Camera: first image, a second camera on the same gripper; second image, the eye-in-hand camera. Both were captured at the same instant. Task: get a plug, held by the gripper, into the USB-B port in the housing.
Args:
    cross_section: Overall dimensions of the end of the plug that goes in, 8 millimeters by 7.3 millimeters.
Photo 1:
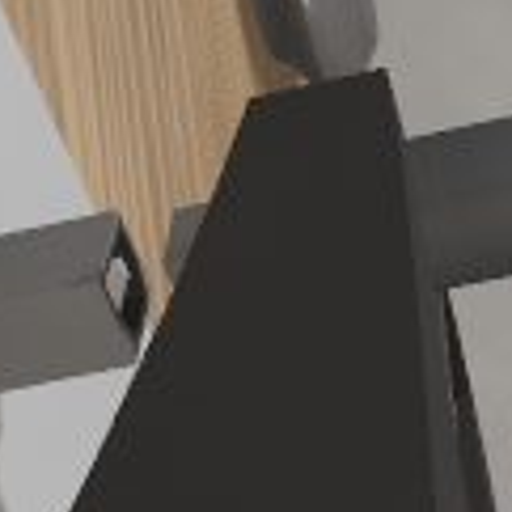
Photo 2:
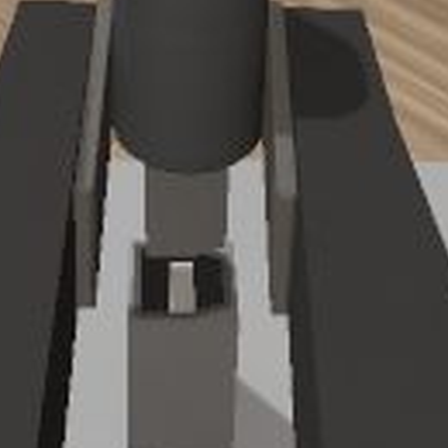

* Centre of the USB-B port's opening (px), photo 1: [127, 285]
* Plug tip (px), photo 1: [179, 265]
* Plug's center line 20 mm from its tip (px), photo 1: [385, 221]
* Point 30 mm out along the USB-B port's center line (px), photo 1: [440, 219]
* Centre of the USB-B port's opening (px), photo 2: [182, 280]
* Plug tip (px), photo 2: [184, 228]
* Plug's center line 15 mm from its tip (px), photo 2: [187, 97]
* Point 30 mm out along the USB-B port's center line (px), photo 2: [188, 11]
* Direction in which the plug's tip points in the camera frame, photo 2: [0.00, 0.88, 0.47]
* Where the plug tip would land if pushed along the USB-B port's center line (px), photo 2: [183, 268]
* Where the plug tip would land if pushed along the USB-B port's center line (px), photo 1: [130, 276]
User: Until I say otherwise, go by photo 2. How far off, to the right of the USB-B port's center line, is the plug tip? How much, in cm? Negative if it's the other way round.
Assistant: 0.0
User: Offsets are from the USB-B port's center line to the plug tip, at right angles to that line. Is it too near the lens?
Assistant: No
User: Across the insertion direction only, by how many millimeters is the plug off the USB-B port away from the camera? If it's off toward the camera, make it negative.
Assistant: +2 mm
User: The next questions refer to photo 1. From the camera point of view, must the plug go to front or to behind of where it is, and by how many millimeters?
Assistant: To front, 1 mm
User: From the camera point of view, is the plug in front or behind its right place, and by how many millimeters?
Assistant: Behind, 1 mm
